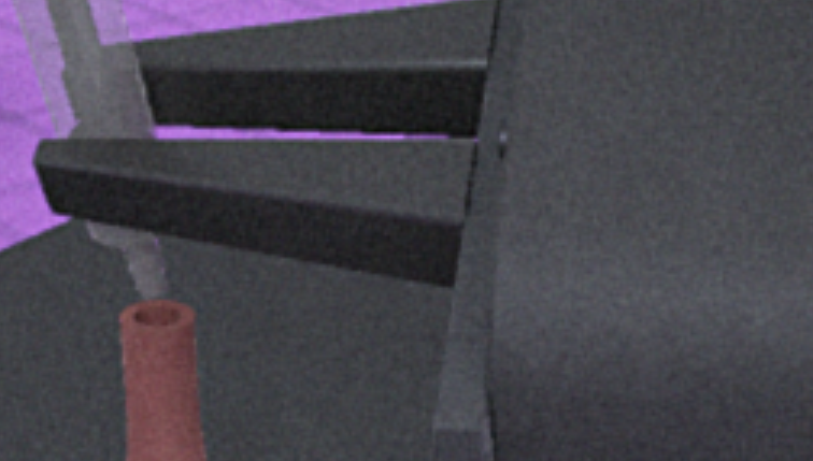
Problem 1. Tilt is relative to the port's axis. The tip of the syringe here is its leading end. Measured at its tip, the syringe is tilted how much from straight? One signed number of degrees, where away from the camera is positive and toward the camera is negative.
+20.2°

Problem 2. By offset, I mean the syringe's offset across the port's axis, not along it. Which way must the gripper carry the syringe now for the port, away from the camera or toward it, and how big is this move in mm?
Toward the camera, 8 mm.

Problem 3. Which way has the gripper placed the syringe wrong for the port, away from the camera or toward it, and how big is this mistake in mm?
Away from the camera, 8 mm.

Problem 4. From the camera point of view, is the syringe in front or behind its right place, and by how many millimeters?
Behind, 8 mm

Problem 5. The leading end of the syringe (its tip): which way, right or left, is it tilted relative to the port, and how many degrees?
Right, 9.4°

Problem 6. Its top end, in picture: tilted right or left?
left

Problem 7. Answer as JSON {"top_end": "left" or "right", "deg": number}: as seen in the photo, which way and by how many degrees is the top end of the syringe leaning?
{"top_end": "left", "deg": 9.4}
